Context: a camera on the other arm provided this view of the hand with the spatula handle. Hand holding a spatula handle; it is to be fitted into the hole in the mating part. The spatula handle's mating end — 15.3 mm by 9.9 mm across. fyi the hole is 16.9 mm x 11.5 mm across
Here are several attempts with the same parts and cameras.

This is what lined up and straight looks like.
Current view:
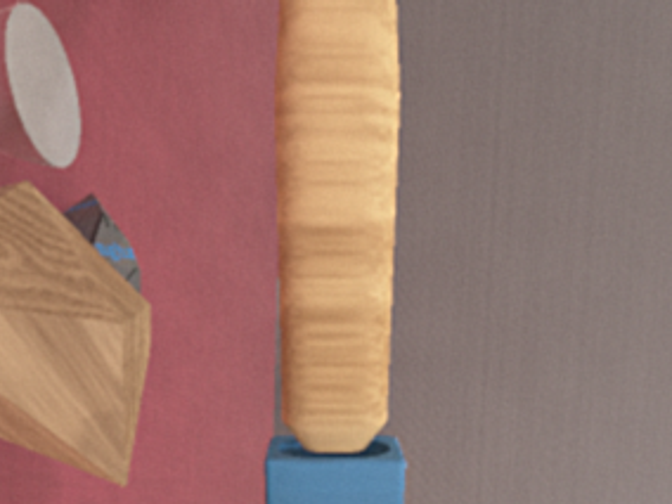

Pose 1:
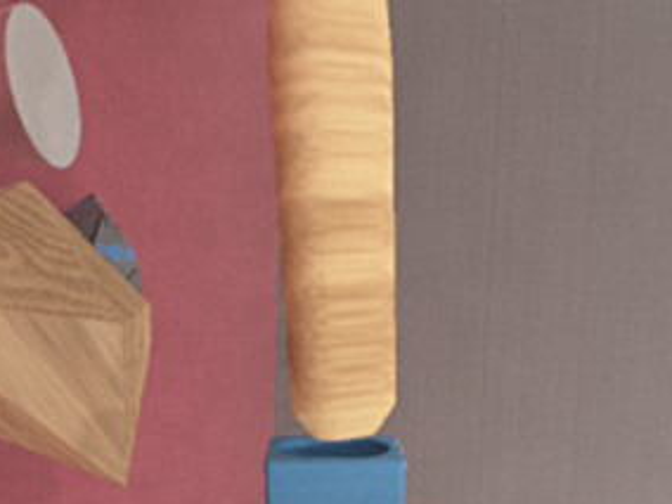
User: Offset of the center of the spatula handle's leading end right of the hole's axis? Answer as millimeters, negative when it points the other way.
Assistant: 2
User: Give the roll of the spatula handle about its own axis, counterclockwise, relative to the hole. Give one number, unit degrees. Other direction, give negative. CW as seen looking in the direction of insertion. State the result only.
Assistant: 26
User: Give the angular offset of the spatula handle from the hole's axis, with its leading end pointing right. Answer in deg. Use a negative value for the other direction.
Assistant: 3
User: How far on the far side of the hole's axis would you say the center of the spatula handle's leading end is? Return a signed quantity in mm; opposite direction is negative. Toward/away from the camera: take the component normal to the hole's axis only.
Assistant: -3
